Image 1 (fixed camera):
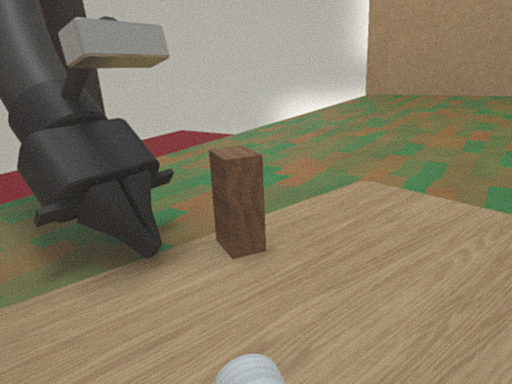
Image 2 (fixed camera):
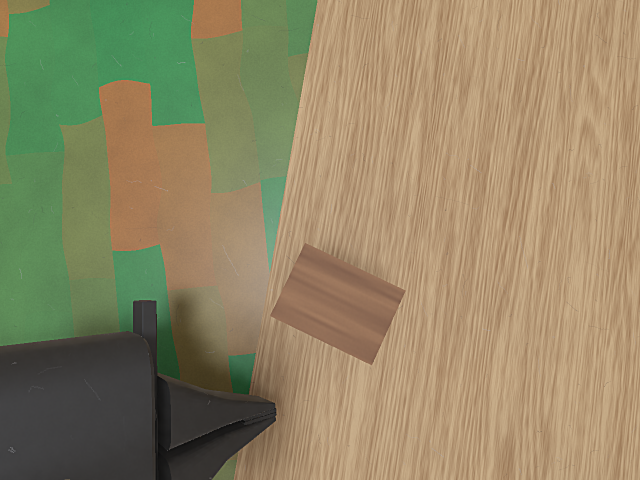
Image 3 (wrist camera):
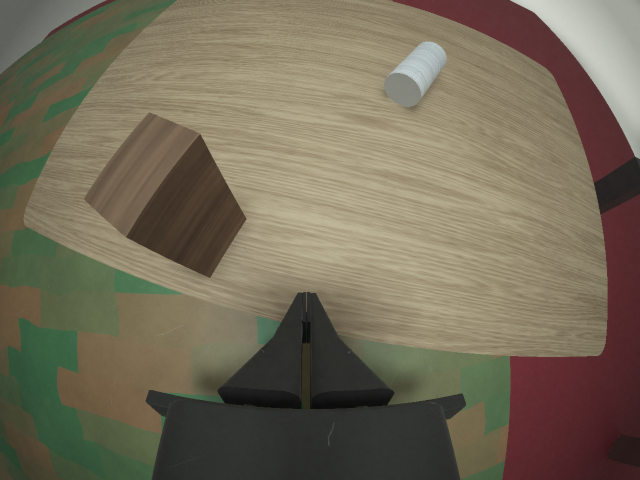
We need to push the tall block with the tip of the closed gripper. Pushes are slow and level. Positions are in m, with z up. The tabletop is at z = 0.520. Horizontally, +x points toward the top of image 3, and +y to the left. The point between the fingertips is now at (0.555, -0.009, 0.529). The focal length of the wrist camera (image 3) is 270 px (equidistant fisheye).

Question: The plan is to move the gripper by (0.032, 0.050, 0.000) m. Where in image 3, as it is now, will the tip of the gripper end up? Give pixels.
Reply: (215, 241)

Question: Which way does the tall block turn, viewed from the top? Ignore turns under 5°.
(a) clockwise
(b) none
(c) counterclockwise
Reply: b
